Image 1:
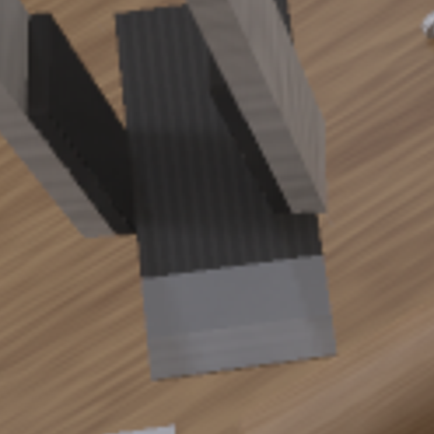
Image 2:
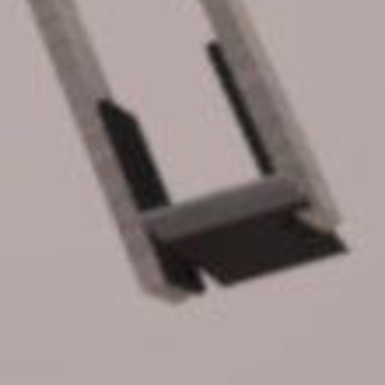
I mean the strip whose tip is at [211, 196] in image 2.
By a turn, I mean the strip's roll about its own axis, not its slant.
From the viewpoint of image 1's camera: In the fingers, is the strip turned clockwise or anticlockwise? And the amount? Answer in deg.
Clockwise, 8°
